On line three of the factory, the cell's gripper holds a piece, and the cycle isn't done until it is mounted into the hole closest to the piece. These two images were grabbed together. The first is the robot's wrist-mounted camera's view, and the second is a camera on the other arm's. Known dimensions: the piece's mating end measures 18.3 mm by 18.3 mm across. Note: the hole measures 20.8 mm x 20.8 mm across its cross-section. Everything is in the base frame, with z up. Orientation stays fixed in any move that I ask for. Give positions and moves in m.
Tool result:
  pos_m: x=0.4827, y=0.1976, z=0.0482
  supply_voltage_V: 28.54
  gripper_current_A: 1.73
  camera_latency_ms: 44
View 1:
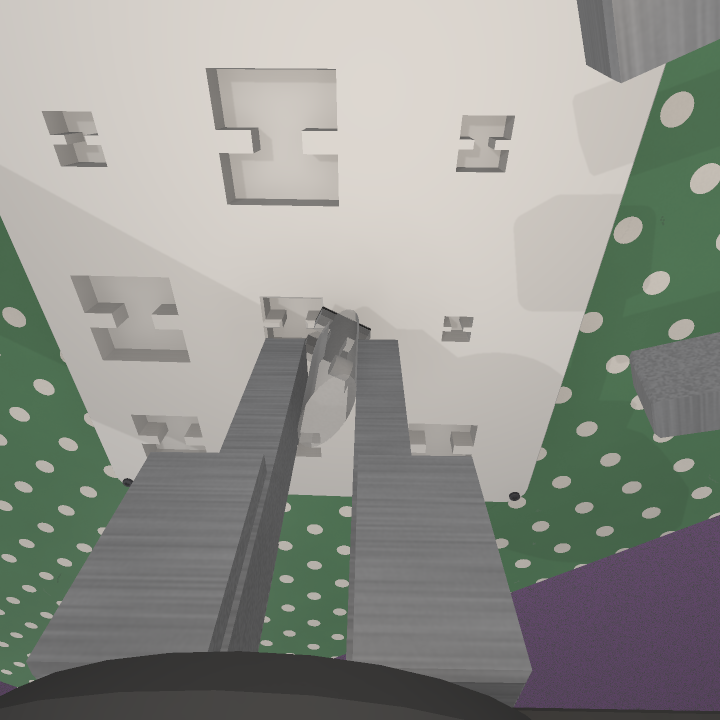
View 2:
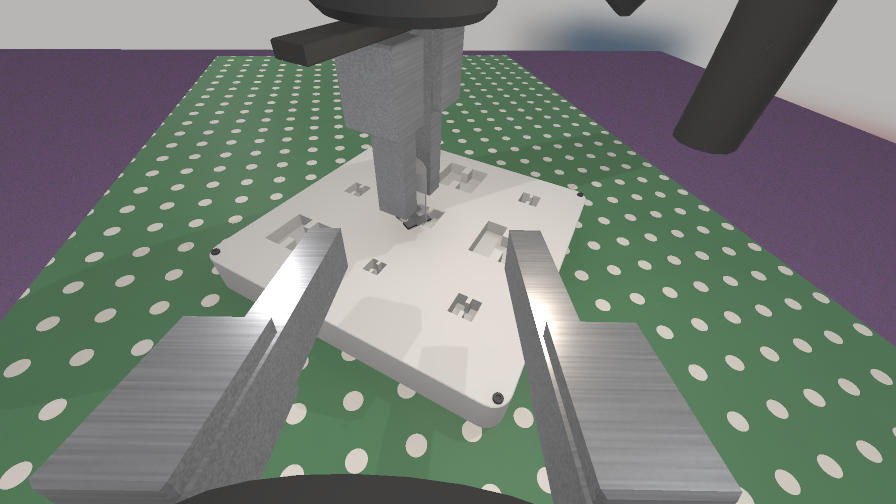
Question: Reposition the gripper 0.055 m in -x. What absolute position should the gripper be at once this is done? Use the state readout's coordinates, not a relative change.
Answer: x=0.4277, y=0.1976, z=0.0482
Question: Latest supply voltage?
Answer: 28.54 V
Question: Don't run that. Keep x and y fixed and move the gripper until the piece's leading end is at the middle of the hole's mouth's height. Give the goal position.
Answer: x=0.4827, y=0.1976, z=0.0458
